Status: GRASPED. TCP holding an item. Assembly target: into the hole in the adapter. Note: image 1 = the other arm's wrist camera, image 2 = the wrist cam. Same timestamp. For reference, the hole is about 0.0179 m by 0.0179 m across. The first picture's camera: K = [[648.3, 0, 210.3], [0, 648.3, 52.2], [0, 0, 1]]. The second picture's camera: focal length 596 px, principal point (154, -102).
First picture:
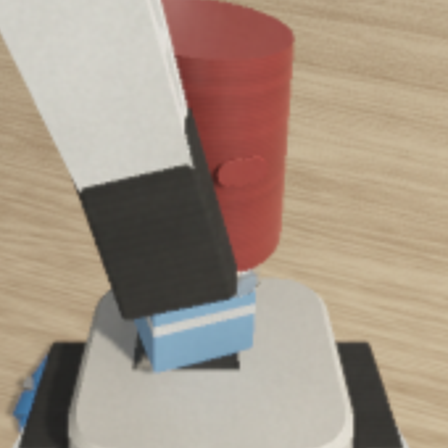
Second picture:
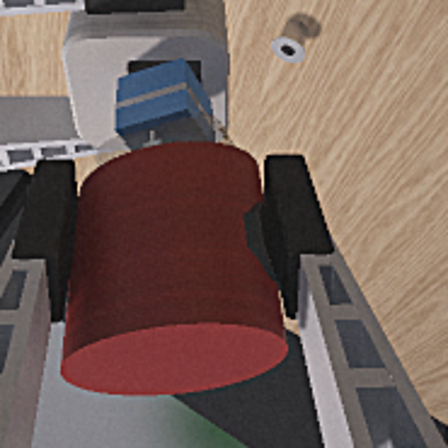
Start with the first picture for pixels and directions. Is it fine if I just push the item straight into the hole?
No. Turn the item 21.2° clockwise, as seen from its back end. Then guide it straight in.

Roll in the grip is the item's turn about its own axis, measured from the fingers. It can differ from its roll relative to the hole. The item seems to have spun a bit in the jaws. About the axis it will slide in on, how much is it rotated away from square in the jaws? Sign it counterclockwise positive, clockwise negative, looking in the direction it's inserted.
22.9°

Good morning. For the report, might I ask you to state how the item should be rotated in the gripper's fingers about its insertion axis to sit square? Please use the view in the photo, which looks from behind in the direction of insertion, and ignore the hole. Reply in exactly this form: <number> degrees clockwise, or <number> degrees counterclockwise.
22.9 degrees clockwise
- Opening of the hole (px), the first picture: (187, 331)
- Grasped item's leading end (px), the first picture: (187, 328)
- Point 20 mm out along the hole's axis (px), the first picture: (186, 235)
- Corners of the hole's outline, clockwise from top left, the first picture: (142, 297), (235, 297), (239, 370), (131, 370)
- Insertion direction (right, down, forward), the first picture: [0.00, 0.95, 0.32]
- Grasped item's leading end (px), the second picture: (165, 88)
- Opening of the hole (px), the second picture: (165, 86)
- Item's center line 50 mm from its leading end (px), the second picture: (170, 320)
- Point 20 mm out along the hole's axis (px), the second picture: (163, 159)
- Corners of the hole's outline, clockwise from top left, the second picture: (126, 61), (201, 60), (202, 109), (132, 110)
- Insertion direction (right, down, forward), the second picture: [0.03, -0.53, 0.85]
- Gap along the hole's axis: 0.7 mm
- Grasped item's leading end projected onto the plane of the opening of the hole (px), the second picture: (165, 86)
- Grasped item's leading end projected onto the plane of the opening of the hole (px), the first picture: (187, 331)
